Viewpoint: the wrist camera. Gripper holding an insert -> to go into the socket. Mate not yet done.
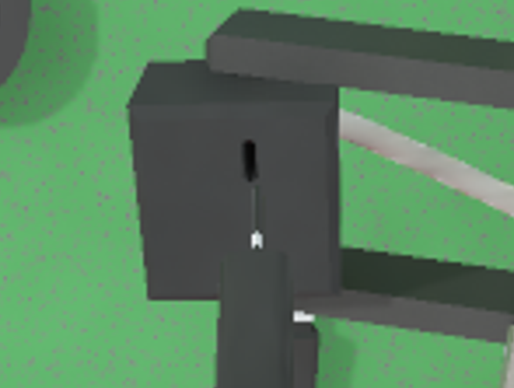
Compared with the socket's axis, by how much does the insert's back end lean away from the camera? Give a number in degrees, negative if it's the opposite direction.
15.1
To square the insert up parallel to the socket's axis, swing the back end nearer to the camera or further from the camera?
nearer
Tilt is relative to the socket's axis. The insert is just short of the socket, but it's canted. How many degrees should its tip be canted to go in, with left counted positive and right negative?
-4.9°
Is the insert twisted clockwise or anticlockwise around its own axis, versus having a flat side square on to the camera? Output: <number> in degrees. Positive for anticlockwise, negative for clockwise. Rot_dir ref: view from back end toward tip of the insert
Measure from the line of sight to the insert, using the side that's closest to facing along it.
4.6
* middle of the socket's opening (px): (249, 161)
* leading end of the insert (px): (258, 202)
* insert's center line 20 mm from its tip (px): (256, 302)
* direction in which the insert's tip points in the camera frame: [-0.02, -0.74, 0.68]
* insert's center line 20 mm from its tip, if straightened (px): (249, 263)
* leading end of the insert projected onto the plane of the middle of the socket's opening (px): (264, 161)
